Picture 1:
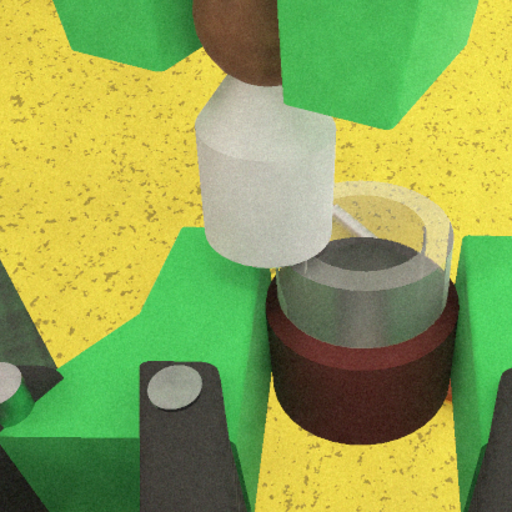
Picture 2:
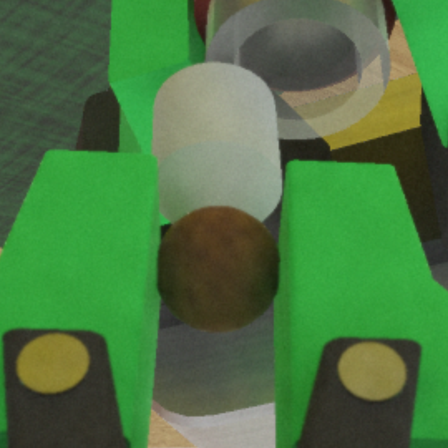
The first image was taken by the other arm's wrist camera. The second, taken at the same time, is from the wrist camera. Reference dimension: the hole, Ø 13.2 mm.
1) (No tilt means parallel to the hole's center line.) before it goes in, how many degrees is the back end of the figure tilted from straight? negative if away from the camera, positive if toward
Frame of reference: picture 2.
+1.7°

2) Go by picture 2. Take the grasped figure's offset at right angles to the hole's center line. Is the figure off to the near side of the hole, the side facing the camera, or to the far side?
far

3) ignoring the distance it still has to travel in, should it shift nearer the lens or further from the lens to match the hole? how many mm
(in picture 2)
nearer the lens, 4.6 mm

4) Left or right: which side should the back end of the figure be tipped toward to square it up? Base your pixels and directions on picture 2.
Left

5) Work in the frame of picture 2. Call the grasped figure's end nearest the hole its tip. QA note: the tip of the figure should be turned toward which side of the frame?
Right

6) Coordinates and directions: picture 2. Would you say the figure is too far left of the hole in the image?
Yes

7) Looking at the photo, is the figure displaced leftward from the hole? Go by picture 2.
Yes

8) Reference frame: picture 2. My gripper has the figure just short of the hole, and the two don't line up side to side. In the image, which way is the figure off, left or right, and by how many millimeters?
Left, 8.6 mm
